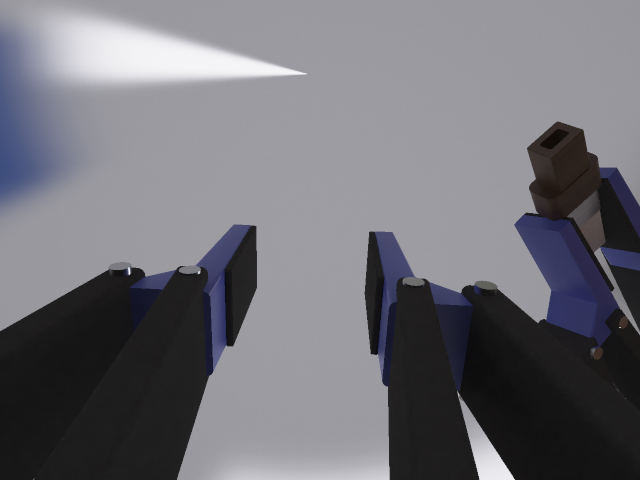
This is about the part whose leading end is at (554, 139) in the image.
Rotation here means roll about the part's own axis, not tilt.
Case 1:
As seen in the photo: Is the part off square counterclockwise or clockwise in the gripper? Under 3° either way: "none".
clockwise
